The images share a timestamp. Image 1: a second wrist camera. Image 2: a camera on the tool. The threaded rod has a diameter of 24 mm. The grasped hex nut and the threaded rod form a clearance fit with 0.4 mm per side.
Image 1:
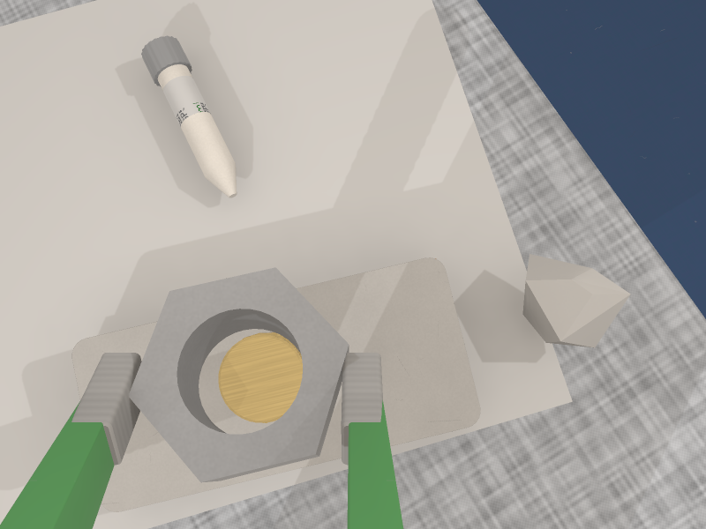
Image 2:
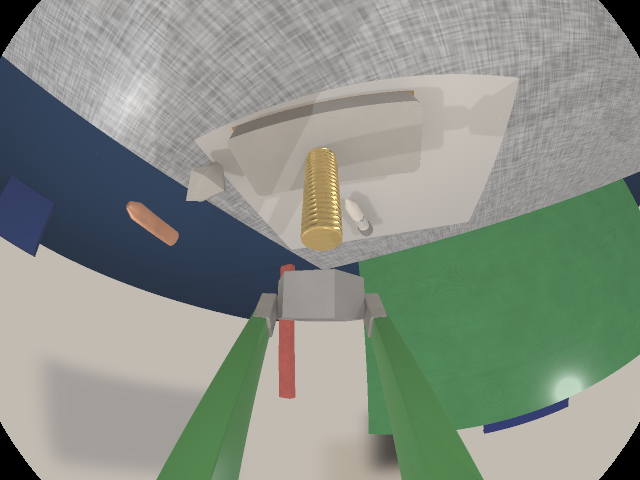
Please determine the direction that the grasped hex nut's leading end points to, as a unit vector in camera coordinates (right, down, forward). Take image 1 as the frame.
[-0.01, 0.29, 0.96]
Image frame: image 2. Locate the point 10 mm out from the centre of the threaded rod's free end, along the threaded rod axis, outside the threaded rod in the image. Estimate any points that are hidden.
x=321, y=256
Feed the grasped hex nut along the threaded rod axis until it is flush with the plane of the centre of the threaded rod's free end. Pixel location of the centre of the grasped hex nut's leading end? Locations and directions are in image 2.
x=319, y=241
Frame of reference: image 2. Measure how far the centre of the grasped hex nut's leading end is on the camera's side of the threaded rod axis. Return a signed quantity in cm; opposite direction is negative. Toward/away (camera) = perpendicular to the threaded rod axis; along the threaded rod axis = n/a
-0.08
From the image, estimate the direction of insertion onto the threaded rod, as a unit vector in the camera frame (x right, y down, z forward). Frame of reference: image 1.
[0.00, 0.09, 1.00]
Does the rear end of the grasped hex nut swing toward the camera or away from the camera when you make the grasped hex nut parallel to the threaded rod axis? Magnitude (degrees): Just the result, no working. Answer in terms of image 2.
Toward, 12°
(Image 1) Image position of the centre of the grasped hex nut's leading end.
x=253, y=382
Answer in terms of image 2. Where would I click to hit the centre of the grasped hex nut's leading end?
x=319, y=279
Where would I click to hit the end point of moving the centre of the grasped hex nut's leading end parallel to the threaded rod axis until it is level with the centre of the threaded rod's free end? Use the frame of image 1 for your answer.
x=266, y=375
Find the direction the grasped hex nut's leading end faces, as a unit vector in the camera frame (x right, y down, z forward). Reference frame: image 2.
[0.01, -0.92, 0.38]
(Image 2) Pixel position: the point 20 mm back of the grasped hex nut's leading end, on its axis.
x=318, y=319
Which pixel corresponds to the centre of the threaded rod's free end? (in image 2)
x=321, y=240
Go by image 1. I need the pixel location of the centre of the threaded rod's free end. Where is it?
x=261, y=378
